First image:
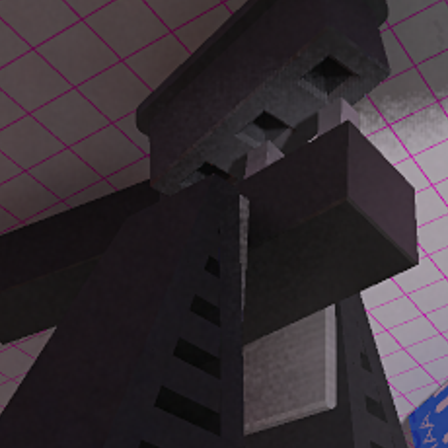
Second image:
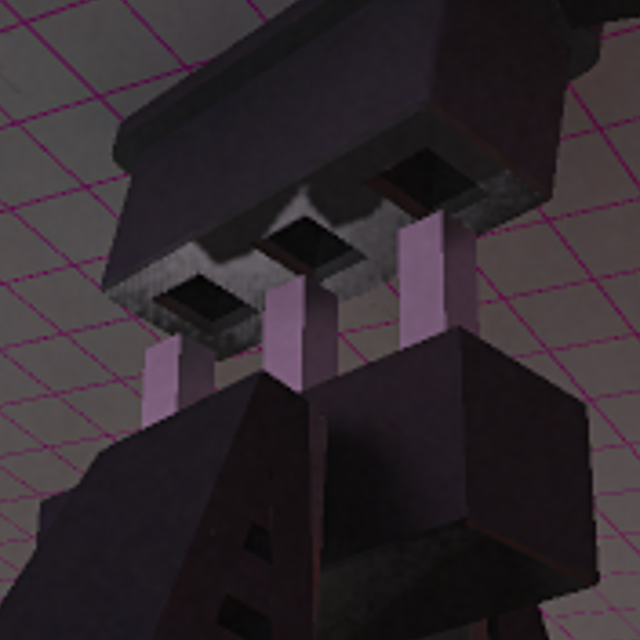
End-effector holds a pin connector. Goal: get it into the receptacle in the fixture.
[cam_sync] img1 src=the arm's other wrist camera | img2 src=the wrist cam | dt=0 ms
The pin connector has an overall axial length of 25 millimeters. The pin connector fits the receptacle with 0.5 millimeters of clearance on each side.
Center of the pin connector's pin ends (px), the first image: [266, 154]
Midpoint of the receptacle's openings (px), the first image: [265, 133]
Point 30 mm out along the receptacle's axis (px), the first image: [289, 312]
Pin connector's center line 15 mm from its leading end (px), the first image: [258, 236]
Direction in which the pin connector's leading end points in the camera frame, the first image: [0.05, -0.71, 0.70]
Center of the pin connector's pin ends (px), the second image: [301, 294]
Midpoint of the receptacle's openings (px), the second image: [308, 251]
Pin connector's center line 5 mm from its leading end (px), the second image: [300, 357]
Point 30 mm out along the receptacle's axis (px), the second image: [225, 638]
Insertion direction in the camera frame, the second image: [0.14, -0.86, 0.49]
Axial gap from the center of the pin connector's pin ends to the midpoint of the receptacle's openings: 4 mm
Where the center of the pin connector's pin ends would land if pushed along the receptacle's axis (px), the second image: [311, 249]
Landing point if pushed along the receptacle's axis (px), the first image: [264, 134]
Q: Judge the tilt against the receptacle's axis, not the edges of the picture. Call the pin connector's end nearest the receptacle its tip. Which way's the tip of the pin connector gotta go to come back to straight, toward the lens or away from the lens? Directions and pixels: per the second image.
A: Away
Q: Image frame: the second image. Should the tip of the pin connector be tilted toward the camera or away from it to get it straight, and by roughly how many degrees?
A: Away from the camera, 2°
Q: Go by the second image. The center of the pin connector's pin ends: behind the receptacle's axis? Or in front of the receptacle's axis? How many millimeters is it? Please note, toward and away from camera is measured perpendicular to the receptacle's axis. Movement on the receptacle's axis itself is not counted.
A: 0 mm
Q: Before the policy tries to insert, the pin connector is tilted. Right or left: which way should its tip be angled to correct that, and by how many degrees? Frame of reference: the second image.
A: Right, 10 degrees
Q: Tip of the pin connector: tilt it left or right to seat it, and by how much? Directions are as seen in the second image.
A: Right by 10°
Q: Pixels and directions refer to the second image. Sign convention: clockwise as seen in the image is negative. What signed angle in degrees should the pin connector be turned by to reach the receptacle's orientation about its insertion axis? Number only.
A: 7
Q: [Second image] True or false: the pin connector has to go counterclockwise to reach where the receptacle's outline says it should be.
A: True.
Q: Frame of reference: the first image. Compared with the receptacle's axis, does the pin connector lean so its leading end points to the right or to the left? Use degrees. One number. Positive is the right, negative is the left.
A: +9
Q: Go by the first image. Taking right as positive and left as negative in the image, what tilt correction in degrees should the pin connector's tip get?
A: -9°
